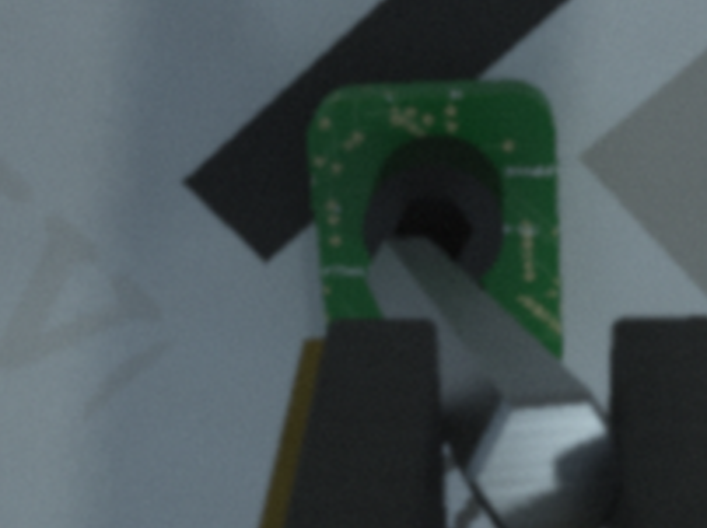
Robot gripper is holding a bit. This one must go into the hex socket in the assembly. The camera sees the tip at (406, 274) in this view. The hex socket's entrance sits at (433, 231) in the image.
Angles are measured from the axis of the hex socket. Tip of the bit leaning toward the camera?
No
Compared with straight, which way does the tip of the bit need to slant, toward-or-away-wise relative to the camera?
Toward the camera
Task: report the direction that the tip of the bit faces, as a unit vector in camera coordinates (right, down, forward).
[-0.19, -0.02, 0.98]
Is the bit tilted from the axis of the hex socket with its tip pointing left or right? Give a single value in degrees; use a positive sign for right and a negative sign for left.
-8
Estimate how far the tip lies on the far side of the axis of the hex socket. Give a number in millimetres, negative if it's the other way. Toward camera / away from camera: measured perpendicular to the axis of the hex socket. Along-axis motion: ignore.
1
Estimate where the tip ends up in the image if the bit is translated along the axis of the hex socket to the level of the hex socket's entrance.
(413, 233)
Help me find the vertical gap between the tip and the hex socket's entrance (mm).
13 mm
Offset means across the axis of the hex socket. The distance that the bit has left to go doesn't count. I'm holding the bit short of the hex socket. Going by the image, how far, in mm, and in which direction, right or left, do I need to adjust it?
2 mm, right
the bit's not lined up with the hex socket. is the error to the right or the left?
to the left
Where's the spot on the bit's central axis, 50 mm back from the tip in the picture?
(473, 365)
